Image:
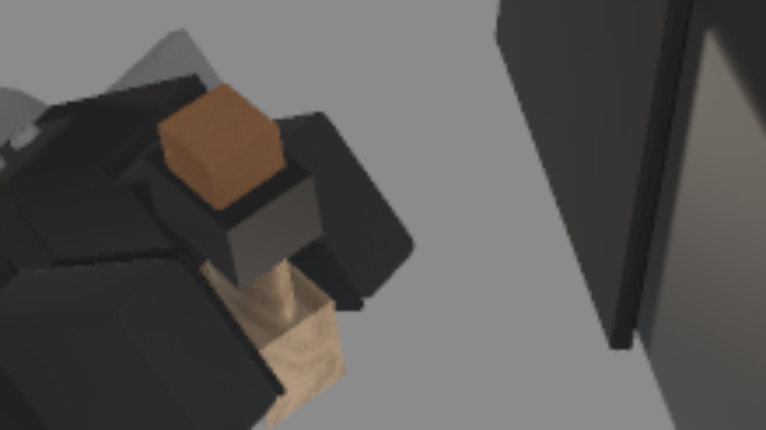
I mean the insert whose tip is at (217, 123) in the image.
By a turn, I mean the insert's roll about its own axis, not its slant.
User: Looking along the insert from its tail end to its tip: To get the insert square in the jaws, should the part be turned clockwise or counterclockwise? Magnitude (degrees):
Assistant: 14° clockwise
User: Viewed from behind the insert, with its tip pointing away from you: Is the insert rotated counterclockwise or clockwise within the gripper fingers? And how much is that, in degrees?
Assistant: 14° counterclockwise
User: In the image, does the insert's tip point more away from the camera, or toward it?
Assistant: toward
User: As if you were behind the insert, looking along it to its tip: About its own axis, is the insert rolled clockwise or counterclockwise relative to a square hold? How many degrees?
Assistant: 14° counterclockwise
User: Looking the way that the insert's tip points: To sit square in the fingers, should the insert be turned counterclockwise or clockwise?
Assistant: clockwise
